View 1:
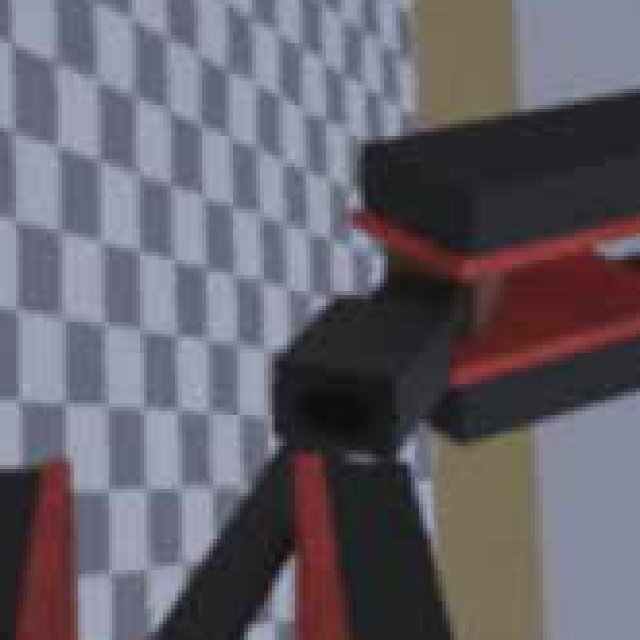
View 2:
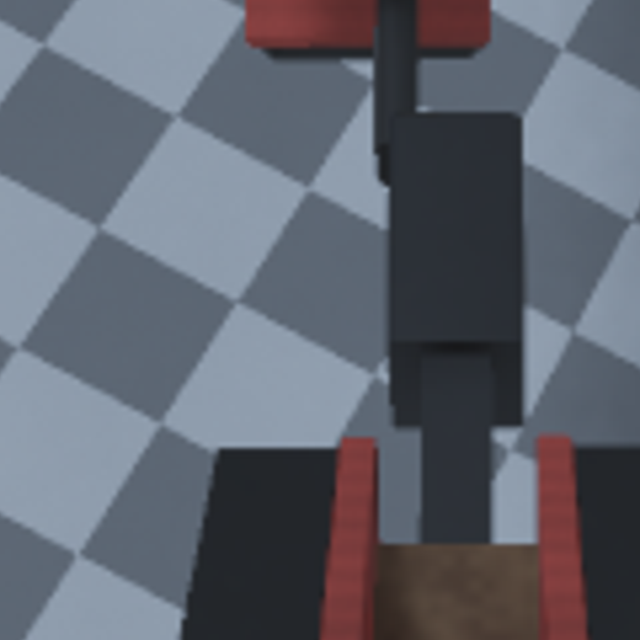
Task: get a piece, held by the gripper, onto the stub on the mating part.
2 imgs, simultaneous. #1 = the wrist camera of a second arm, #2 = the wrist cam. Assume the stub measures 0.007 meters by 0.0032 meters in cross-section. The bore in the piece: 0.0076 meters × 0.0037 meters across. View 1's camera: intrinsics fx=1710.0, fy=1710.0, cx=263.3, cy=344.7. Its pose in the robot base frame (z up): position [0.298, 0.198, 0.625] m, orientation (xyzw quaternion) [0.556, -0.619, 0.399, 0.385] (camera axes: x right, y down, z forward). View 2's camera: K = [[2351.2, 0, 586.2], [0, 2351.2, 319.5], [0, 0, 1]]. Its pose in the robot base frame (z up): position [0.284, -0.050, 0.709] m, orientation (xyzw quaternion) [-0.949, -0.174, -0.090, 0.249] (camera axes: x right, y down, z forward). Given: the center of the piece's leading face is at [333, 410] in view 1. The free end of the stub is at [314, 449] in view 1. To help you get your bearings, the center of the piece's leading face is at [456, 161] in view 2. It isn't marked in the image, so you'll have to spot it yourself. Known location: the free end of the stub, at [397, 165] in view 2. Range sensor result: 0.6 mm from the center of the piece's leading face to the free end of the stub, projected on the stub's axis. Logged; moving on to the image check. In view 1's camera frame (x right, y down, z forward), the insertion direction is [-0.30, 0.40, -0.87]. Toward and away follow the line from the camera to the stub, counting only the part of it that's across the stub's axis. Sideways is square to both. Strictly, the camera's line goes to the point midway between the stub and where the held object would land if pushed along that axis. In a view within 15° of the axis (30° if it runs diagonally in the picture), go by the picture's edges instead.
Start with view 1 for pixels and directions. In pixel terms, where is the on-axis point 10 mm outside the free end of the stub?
[341, 406]
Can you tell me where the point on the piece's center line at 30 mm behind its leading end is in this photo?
[423, 301]
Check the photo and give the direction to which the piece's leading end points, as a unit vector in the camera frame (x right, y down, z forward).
[-0.37, 0.38, -0.85]
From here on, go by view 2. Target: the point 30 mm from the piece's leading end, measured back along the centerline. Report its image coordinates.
[457, 546]
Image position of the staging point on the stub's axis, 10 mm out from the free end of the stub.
[397, 289]
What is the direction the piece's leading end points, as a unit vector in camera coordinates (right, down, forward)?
[-0.03, -0.87, 0.48]
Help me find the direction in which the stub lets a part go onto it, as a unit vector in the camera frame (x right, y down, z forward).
[-0.04, -0.91, 0.42]
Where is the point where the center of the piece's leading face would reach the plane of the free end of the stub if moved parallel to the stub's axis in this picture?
[456, 153]
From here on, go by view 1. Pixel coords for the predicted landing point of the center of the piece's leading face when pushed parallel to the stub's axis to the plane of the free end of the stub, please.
[332, 413]
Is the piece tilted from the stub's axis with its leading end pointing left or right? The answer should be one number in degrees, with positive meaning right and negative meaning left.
-3.9
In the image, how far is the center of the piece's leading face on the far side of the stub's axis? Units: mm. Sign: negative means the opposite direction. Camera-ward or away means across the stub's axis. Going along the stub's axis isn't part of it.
-4.6
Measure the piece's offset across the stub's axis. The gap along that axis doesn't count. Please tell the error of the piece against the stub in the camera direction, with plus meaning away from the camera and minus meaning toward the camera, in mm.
-4.6 mm
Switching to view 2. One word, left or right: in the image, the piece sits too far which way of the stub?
right
